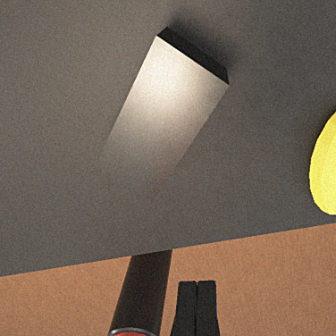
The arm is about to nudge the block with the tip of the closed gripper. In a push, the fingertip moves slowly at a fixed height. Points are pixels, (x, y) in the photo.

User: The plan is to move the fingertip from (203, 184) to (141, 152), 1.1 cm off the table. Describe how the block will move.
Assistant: It slides, and turns clockwise by about 25° (seen from above).
